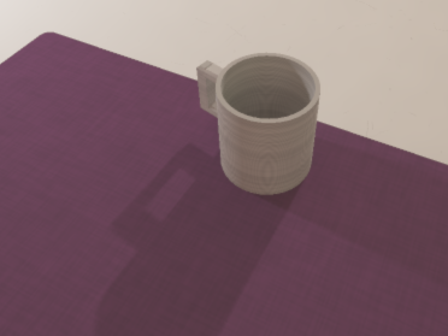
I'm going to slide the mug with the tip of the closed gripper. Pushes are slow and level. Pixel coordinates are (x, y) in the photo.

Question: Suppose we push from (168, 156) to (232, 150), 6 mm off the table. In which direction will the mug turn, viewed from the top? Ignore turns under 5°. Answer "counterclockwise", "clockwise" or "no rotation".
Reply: no rotation
